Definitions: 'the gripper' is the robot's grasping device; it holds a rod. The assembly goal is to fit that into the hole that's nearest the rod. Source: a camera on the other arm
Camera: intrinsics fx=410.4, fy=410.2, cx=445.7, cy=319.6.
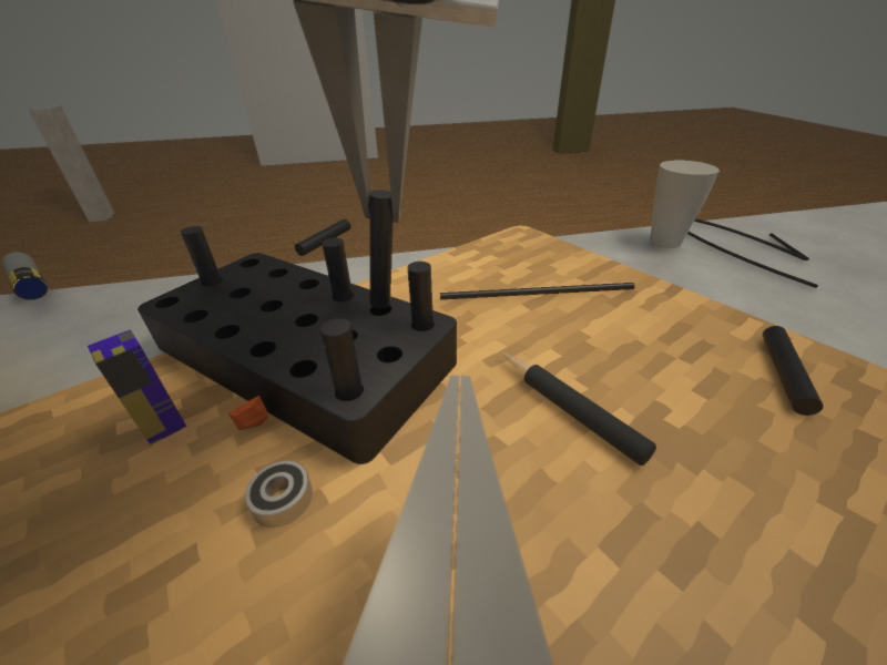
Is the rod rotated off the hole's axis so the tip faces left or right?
left
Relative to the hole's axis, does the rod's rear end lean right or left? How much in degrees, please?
7.0° right
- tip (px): (380, 302)
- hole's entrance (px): (380, 309)
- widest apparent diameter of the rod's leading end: 21 px
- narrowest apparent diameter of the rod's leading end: 11 px
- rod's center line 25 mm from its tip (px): (380, 268)
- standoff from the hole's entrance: 5.4 mm
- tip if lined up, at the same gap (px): (379, 302)
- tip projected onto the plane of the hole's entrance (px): (380, 309)
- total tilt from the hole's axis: 7.3°
